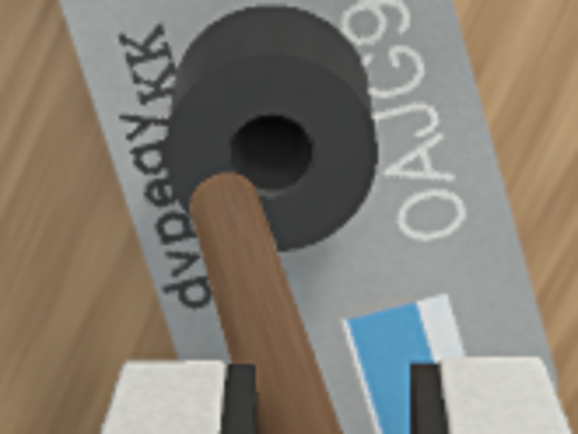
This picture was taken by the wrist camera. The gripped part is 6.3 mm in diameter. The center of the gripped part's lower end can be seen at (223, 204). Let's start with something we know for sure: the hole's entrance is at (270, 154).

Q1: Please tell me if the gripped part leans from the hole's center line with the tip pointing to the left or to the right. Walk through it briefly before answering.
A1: Tip at (223, 204)
20 mm back along its center line: (268, 345)
If it were straight, that would be at (215, 331)
The difference has a component of 54.0 px to the right
At about 12.94 px/mm, that's 54.0 / 12.94 = 4.2 mm
Its rear end leans asin(4.2 / 20) = 12° that way, so its tip points to the left
Answer: left
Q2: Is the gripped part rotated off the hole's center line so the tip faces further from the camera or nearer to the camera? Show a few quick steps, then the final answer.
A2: Tip at (223, 204)
20 mm back along its center line: (268, 345)
If it were straight, that would be at (215, 331)
The difference has a component of 16.3 px further from the camera
At about 11.66 px/mm, that's 16.3 / 11.66 = 1.4 mm
Its rear end leans asin(1.4 / 20) = 4° that way, so its tip points nearer to the camera
Answer: nearer
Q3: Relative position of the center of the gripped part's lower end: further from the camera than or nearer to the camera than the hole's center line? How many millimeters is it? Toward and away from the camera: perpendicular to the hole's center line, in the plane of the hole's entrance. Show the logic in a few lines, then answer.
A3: Tip at (223, 204), hole at (270, 154)
Gap along the axis ≈ 8.9 mm
Pushed straight in, it lands at (227, 158)
Its miss has a component of 5.6 px further from the camera
Scale that way ≈ 9.63 px/mm
Offset = 5.6 / 9.63 = 0.6 mm
Answer: further, 0.6 mm
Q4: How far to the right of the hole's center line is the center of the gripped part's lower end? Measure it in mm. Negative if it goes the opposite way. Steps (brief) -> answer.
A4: Tip at (223, 204), hole at (270, 154)
Gap along the axis ≈ 8.9 mm
Pushed straight in, it lands at (227, 158)
Its miss has a component of 43.7 px to the left
Scale that way ≈ 10.4 px/mm
Offset = 43.7 / 10.4 = 4.2 mm
Answer: -4.2
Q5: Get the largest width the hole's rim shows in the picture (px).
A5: 82 px
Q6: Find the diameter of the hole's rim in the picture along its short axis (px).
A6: 76 px
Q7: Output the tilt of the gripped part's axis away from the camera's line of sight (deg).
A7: 34°
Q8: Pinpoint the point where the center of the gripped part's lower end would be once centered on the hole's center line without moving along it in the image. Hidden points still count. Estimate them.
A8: (270, 199)
